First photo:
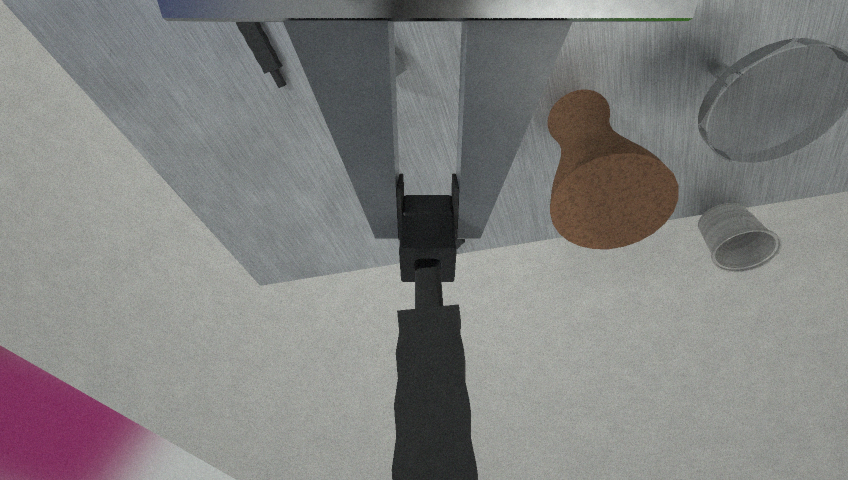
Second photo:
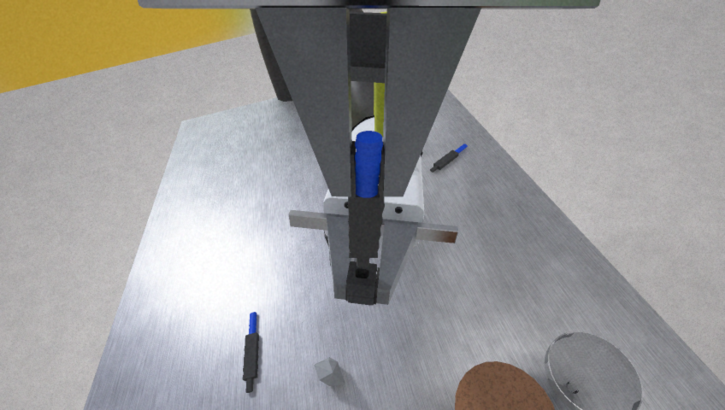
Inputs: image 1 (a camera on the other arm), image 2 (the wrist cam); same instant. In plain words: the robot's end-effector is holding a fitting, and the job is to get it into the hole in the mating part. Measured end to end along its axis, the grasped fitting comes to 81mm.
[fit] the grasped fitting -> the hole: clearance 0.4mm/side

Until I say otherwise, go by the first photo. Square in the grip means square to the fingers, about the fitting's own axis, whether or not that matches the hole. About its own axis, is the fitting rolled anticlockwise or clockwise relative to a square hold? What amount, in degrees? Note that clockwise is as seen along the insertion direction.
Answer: anticlockwise, 1°
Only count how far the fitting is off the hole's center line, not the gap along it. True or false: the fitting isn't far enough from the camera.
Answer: True
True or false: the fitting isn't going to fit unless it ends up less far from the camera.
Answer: False
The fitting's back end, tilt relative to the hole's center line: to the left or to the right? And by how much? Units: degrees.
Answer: right, 2°
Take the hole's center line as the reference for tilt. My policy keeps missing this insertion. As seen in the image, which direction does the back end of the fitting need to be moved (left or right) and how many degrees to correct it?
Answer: Left, 2 degrees
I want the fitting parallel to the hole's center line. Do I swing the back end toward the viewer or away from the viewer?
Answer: toward
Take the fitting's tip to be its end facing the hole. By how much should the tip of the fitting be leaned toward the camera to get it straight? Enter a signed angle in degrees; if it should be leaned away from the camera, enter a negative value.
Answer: -3°
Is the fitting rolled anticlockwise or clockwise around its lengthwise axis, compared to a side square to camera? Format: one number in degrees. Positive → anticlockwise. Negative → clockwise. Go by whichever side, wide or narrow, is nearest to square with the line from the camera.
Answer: 6
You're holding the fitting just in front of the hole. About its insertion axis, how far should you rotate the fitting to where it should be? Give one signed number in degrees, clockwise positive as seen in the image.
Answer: +8°
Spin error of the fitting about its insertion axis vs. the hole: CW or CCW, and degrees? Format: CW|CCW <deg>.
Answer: CCW 8
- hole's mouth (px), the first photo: (427, 265)
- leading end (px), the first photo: (427, 273)
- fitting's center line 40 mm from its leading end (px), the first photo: (435, 461)
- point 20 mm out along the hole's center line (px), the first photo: (427, 332)
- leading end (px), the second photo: (362, 263)
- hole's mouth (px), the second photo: (362, 273)
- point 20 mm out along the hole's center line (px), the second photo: (361, 252)
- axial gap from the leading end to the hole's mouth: 5.1 mm
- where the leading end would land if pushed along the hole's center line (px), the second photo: (362, 268)
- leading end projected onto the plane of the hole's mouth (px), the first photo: (427, 258)
